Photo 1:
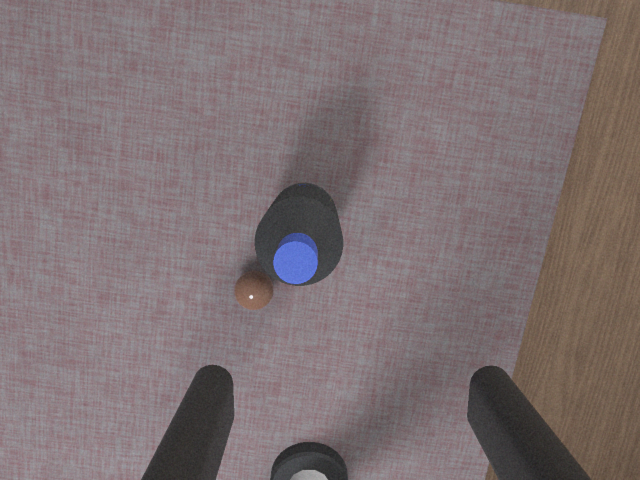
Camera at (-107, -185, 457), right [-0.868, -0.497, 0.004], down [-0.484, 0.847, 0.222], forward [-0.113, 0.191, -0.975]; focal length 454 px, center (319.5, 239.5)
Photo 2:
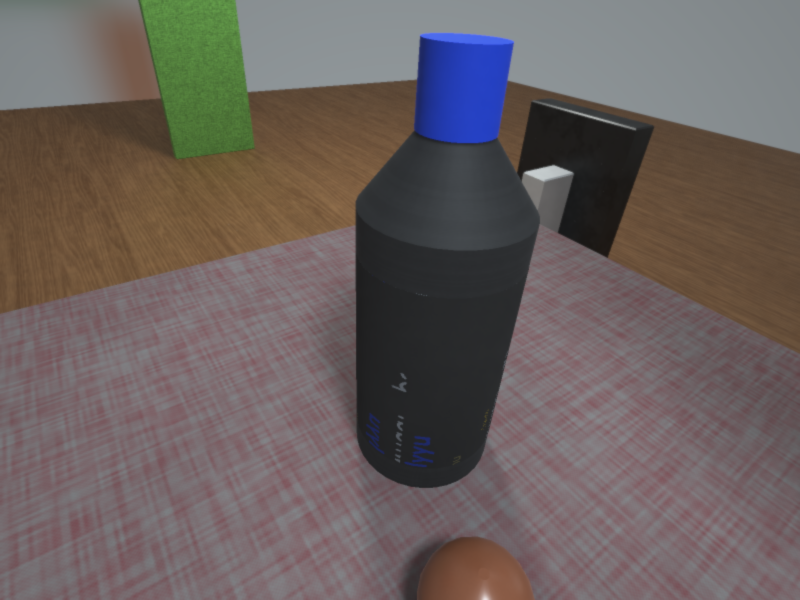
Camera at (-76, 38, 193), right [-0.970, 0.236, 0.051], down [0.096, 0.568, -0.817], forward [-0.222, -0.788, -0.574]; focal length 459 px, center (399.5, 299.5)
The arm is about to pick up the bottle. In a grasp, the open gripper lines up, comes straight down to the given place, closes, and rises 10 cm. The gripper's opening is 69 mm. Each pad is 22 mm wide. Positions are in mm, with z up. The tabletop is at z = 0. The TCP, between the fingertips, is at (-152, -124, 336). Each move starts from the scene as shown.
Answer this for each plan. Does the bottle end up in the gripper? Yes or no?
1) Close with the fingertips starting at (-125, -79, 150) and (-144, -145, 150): Yes
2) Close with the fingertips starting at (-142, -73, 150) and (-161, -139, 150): No
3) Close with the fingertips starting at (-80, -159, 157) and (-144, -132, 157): No
